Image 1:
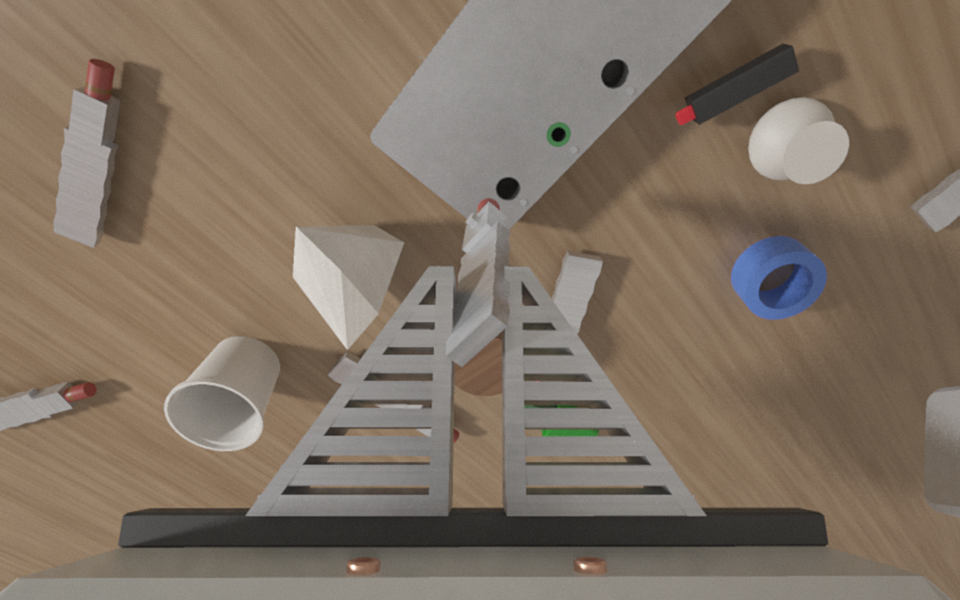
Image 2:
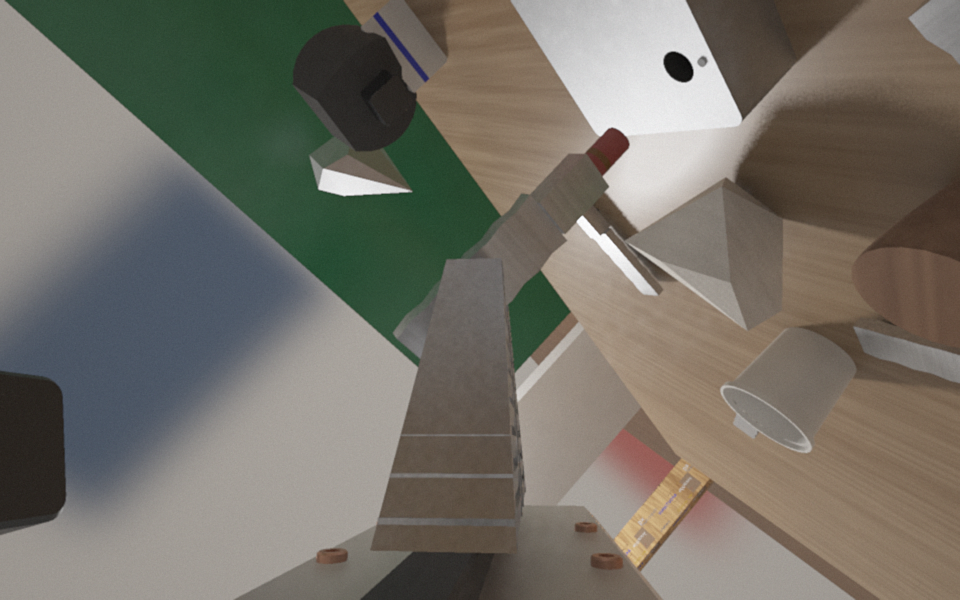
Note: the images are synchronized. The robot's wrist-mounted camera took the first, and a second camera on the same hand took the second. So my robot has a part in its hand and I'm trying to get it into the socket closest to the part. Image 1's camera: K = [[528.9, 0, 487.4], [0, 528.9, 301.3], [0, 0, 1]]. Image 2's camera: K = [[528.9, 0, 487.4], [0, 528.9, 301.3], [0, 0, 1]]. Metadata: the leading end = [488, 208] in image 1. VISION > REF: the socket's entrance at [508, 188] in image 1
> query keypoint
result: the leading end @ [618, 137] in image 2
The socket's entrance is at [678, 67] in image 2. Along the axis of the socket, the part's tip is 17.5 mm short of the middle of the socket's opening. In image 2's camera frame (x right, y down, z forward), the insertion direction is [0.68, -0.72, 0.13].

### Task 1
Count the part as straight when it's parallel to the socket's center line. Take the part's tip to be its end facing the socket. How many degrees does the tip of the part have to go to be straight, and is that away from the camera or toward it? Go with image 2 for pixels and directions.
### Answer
3°, away from the camera
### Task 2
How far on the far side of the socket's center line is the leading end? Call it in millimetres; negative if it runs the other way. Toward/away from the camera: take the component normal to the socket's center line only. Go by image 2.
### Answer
6.2
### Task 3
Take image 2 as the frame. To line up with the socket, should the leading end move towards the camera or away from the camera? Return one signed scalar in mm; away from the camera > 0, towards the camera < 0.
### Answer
-6.2
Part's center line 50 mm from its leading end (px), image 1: [480, 299]
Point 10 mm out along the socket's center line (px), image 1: [509, 200]
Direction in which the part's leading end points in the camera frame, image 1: [0.04, -0.53, 0.85]
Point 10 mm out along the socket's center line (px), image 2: [648, 98]
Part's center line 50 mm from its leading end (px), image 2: [464, 303]
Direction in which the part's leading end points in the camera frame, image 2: [0.68, -0.73, 0.09]
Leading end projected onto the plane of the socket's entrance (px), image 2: [669, 85]
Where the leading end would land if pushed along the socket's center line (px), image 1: [488, 187]
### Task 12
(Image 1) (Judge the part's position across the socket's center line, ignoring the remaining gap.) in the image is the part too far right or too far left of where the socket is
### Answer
too far left
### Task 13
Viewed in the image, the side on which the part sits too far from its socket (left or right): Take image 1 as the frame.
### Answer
Left
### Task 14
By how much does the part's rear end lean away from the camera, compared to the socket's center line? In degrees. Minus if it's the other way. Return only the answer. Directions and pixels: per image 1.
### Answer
0
